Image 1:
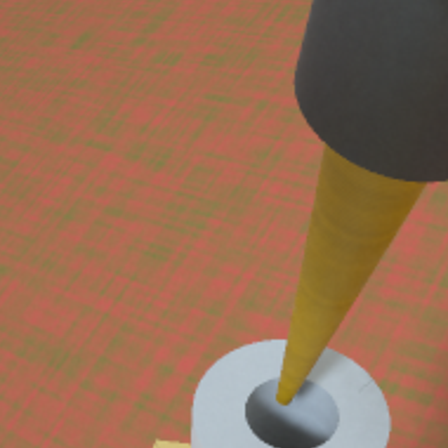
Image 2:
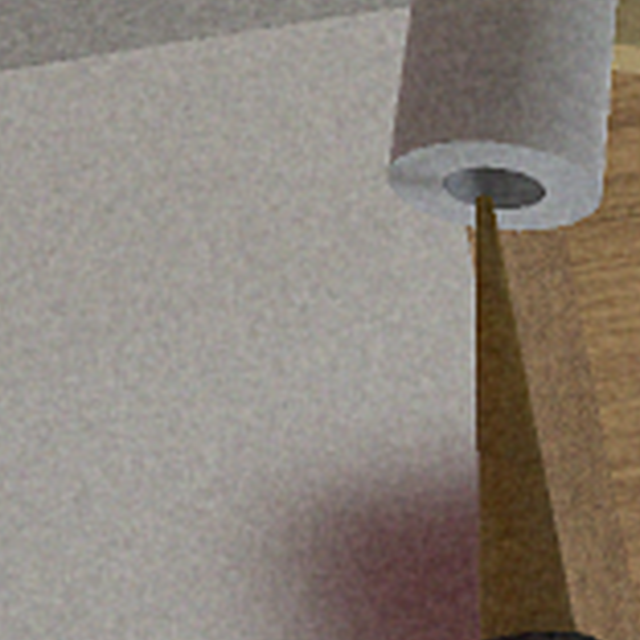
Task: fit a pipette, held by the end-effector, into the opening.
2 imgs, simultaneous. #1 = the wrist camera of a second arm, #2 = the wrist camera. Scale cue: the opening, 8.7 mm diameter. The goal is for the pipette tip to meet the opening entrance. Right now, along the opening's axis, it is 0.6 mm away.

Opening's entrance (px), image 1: [292, 413]
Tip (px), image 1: [283, 398]
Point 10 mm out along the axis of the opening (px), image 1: [305, 342]
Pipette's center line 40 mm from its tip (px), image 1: [399, 101]
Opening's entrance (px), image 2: [494, 188]
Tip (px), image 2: [484, 199]
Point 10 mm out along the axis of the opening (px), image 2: [482, 300]
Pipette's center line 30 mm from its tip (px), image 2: [517, 533]
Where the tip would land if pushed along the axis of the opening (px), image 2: [484, 193]
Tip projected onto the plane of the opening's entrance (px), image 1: [283, 401]

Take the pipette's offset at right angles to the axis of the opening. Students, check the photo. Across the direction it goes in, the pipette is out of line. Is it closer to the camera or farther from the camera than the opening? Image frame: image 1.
Farther

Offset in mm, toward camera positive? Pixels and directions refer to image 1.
-1.1 mm

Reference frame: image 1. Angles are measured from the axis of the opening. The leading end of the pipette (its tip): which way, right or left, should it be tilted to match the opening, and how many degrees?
Right, 5°

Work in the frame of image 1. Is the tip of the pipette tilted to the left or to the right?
The tip is tilted to the left.

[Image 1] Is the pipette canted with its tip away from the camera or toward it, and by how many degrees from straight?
Tip away from the camera, 12°

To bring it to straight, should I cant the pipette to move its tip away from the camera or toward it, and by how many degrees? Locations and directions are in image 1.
Tip toward the camera, 12°

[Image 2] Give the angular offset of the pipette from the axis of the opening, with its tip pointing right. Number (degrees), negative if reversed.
-10
